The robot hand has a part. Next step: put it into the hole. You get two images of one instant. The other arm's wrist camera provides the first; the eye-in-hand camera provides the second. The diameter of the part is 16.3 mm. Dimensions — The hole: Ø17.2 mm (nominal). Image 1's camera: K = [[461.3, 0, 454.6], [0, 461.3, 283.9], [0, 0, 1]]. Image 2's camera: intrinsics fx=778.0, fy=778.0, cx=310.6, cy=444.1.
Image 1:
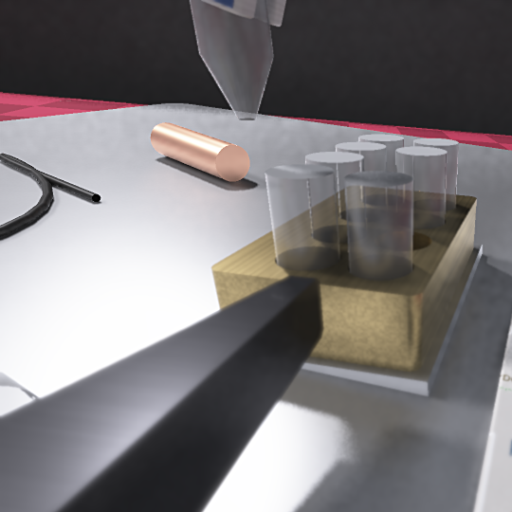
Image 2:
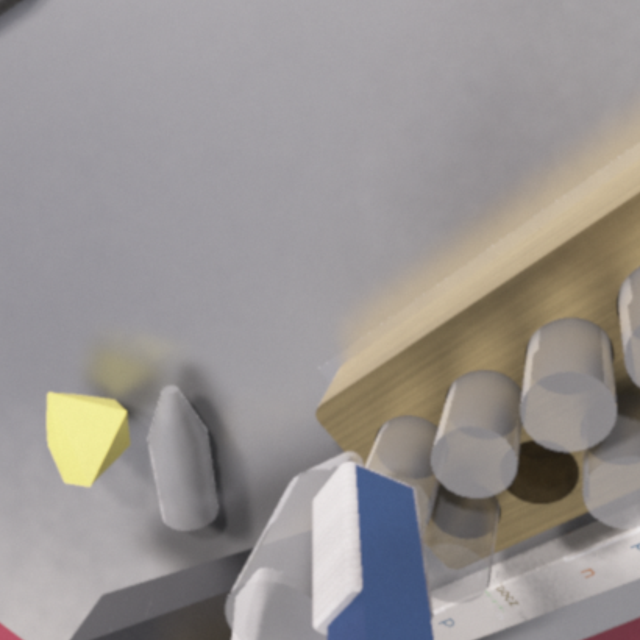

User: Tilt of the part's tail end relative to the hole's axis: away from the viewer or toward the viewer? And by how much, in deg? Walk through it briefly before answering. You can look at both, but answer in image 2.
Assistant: If it were straight, the part would be seen about 36° from end-on
It's seen about 37° from end-on
Its tail end leans 37 - 36 = 1° away from the viewer, so its tip points toward the viewer
=> Away, 1°
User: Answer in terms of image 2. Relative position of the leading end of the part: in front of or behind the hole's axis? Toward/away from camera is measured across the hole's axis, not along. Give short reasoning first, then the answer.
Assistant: Image 2: tip at x=351, y=460, hole at x=538, y=472
Image 1: tip at x=247, y=119, hole at x=403, y=240
Let g be the gap along the axis, d the offset away from image 2's camera, and s the offset to the right in image 2
s ≈ -36.7 mm
In image 2 it looks 0.4 mm out along the axis: 0.55 g + 0.82 d + 0.15 s = 0.4
In image 1 it looks 30.5 mm out along the axis: 0.94 g - 0.31 d + 0.15 s = 30.5
Solving: g = 33.3 mm, d = -15.1 mm
=> In front
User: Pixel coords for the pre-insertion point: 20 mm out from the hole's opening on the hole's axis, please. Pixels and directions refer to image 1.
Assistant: x=403, y=173
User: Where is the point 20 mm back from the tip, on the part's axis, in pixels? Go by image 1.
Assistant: x=233, y=30
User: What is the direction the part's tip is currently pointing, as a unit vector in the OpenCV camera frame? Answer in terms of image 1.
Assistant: [-0.05, 0.89, 0.46]
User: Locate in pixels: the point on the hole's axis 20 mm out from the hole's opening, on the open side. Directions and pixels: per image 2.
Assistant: x=534, y=527
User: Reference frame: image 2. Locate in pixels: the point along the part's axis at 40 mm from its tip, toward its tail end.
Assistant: x=282, y=614
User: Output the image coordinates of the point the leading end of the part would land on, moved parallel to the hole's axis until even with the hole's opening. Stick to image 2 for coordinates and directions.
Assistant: x=387, y=379
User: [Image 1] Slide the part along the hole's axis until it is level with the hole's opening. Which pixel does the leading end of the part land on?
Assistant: x=264, y=242
